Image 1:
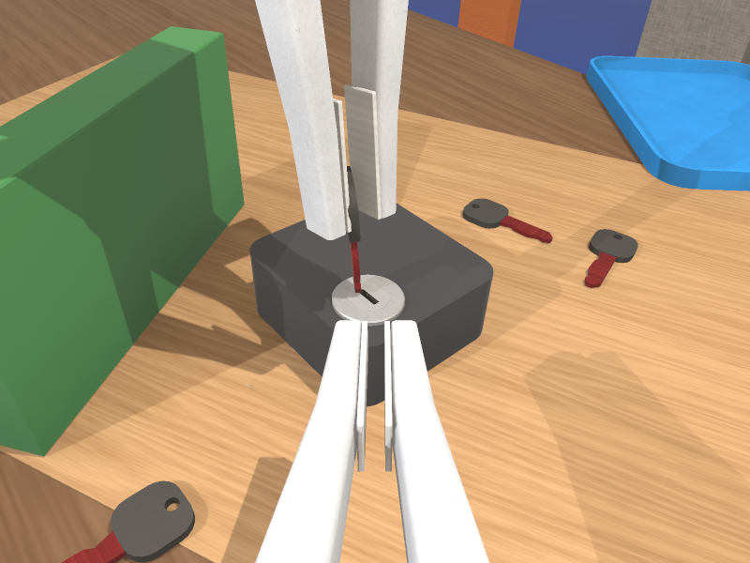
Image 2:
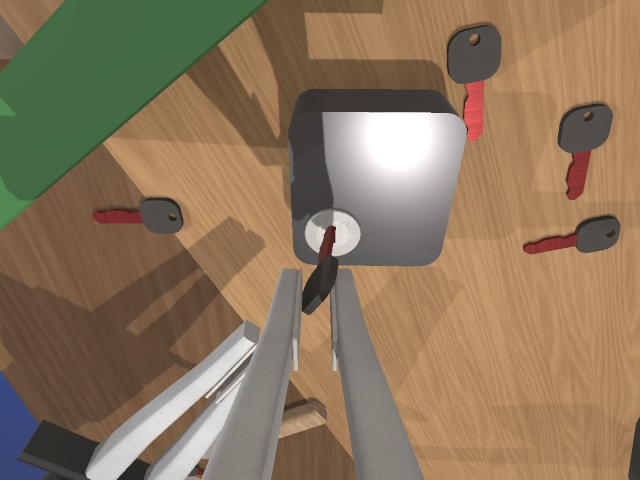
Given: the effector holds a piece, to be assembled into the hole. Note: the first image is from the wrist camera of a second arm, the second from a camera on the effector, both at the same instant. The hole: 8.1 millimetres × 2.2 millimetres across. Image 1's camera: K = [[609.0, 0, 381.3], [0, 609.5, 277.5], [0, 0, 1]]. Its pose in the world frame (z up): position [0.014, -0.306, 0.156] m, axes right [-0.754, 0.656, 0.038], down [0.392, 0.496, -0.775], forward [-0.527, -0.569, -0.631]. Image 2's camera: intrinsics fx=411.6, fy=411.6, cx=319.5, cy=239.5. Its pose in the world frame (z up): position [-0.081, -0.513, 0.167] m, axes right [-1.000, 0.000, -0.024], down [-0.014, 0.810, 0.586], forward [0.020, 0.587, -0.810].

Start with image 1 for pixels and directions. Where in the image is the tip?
[357, 290]

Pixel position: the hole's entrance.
[368, 296]

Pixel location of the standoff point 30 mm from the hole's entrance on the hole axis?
[370, 217]

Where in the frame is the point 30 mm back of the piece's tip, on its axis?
[350, 214]

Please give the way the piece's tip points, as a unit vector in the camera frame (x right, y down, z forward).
[0.04, 0.73, 0.68]

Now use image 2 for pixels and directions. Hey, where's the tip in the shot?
[329, 228]

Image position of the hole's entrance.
[332, 234]

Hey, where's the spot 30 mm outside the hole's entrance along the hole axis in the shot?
[332, 283]

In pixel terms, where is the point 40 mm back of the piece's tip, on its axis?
[316, 297]

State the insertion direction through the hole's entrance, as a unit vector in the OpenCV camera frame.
[0.02, -0.59, 0.81]

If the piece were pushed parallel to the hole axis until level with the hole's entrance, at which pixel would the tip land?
[329, 227]

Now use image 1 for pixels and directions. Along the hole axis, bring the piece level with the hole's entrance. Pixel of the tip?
[357, 292]

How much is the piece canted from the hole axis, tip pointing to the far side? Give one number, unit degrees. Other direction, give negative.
4

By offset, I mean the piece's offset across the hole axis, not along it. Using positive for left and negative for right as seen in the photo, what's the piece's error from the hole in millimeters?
+3.4 mm

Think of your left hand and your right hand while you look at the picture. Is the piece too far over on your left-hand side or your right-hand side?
It's too far over on the left-hand side.

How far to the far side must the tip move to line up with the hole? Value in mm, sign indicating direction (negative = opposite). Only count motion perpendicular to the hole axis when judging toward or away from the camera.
-1.9

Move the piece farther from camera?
No

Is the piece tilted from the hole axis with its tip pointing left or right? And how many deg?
right, 4°

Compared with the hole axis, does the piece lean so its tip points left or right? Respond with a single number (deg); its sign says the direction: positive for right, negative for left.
4

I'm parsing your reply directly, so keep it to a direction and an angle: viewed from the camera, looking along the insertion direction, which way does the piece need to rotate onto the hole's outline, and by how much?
counterclockwise 32°

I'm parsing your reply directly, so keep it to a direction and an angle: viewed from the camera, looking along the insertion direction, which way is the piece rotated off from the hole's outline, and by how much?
clockwise 32°

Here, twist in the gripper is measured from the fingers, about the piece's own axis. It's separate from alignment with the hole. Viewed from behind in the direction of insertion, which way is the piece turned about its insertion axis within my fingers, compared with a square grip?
Clockwise

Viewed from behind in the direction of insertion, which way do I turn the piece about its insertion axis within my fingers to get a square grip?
Anticlockwise

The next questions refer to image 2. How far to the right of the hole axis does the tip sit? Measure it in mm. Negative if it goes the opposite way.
-1.3

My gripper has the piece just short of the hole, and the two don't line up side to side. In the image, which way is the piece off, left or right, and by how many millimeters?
Left, 1.3 mm
